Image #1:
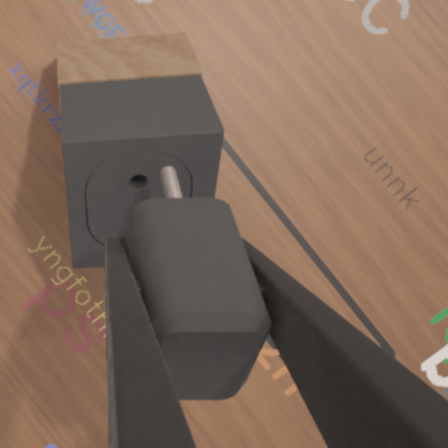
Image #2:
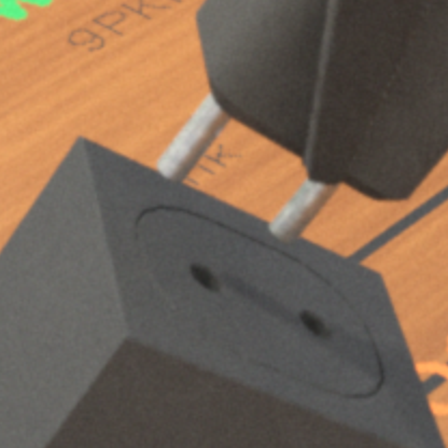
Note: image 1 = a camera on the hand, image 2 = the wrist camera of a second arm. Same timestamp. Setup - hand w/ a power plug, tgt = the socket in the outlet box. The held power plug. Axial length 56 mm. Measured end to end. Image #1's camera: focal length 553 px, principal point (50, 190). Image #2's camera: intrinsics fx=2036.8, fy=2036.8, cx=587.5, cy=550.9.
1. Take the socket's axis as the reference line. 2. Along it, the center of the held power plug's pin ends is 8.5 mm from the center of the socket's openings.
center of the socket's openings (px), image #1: (138, 205)
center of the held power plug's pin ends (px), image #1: (162, 195)
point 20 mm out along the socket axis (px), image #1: (146, 251)
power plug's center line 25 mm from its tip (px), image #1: (177, 261)
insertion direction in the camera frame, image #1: [0.00, -0.64, 0.76]
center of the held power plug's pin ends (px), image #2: (225, 205)
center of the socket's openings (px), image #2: (263, 301)
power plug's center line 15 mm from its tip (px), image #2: (286, 127)
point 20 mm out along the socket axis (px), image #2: (341, 200)
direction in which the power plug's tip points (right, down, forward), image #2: [-0.64, 0.65, 0.40]
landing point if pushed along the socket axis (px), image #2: (193, 249)
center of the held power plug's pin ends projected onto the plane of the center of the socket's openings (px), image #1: (158, 177)

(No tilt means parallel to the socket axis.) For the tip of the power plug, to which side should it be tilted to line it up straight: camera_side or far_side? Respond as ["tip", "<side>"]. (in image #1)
["tip", "far_side"]

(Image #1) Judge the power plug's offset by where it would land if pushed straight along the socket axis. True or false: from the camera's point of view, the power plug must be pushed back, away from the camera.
True

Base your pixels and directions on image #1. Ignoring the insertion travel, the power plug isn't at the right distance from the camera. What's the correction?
Move it farther from the camera.

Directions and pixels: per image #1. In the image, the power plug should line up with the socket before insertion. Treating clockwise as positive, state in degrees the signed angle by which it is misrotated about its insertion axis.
+5°

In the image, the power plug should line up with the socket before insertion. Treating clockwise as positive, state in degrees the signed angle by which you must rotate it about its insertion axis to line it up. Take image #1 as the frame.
-5°

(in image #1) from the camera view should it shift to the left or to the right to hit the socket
to the left

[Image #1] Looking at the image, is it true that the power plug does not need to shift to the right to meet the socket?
Yes

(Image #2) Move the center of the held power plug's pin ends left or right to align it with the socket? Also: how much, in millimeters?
12.3 mm right

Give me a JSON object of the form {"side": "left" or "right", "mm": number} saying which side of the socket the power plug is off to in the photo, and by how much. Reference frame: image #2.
{"side": "left", "mm": 12.3}
